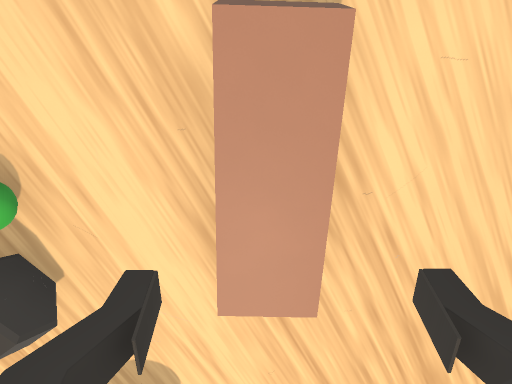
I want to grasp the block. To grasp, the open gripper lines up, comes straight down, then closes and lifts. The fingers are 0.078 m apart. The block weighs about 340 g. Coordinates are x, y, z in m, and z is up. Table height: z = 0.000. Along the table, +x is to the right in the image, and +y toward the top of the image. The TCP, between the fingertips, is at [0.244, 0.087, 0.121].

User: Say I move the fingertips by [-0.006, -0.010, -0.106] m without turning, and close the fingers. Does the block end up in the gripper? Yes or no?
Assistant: Yes

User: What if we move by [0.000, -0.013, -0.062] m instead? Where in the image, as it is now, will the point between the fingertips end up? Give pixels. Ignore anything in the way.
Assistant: [276, 217]

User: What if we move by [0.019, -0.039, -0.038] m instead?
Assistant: [323, 299]
